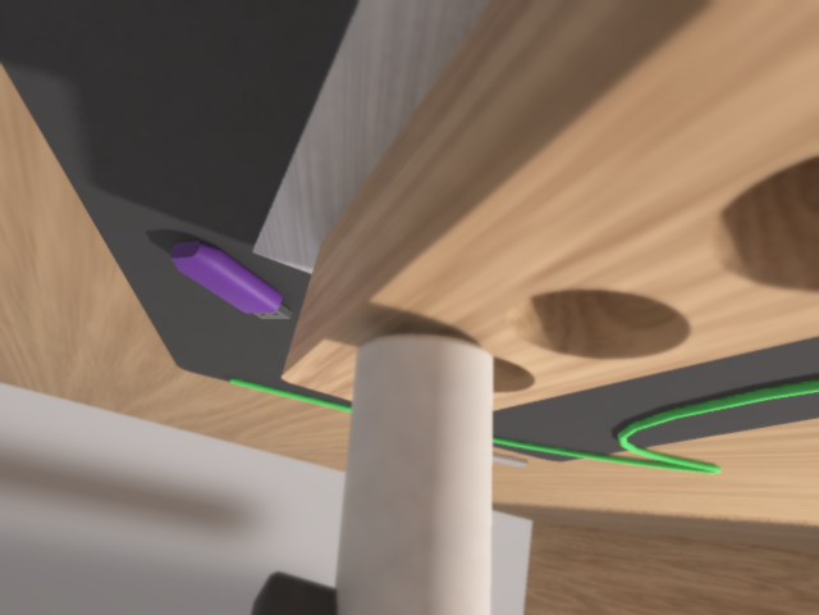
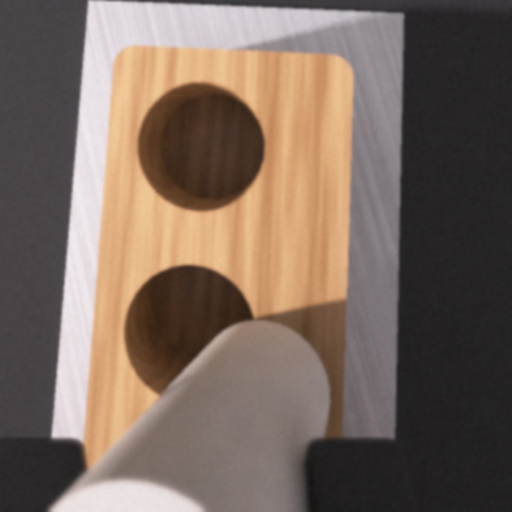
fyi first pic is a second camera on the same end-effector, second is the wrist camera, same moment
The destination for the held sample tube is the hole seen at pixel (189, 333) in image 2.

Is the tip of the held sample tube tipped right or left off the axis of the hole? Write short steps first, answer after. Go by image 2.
Tip at [263, 388]
30 mm back along its center line: [228, 455]
If it were straight, that would be at [262, 465]
The difference has a component of 35.4 px left
At about 7.66 px/mm, that's 35.4 / 7.66 = 4.6 mm
Its tail end leans asin(4.6 / 30) = 9° that way, so its tip points right
=> right

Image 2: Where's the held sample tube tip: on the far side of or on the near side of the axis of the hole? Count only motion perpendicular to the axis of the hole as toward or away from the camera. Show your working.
Image 2: tip at [263, 388], hole at [189, 333]
Image 1: tip at [424, 351], hole at [471, 372]
Let g be the gap along the axis, d the offset away from image 2's camera, and s the offset to the right in image 2
s ≈ 14.4 mm
In image 2 it looks 3.1 mm out along the axis: 0.26 g + 0.95 d - 0.19 s = 3.1
In image 1 it looks -2.3 mm out along the axis: 0.95 g - 0.24 d - 0.17 s = -2.3
Solving: g = 1.6 mm, d = 5.7 mm
=> far side

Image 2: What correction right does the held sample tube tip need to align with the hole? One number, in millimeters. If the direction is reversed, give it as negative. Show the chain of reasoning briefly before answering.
Tip at [263, 388], hole at [189, 333]
Gap along the axis ≈ 1.7 mm
Pushed straight in, it lands at [263, 385]
Its miss has a component of 81.8 px right
Scale that way ≈ 5.67 px/mm
Offset = 81.8 / 5.67 = 14.4 mm
=> -14.4

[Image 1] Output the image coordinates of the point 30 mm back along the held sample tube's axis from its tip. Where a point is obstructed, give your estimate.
[414, 542]

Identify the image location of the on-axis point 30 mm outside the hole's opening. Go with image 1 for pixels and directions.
[445, 540]

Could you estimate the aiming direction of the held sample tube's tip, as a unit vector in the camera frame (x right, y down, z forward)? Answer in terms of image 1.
[0.06, -0.95, 0.32]

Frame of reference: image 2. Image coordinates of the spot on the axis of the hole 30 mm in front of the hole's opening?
[166, 389]

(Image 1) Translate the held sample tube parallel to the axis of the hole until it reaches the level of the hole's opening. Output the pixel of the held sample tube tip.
[426, 342]
